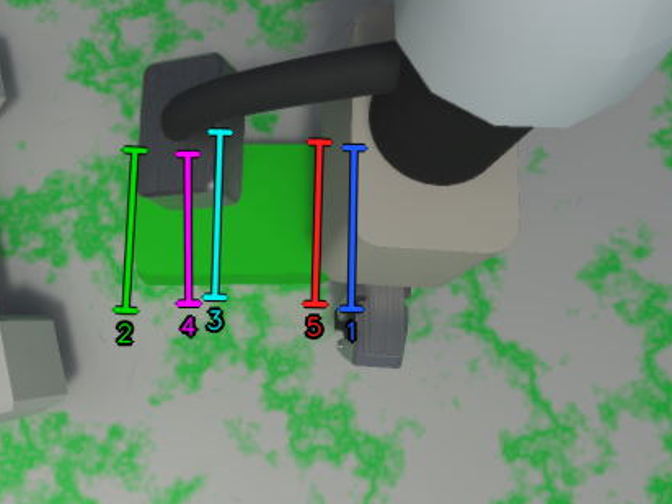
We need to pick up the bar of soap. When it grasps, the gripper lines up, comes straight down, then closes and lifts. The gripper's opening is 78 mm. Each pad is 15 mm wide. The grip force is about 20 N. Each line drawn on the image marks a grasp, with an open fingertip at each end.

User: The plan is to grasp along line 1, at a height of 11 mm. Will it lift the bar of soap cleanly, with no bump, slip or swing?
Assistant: No.
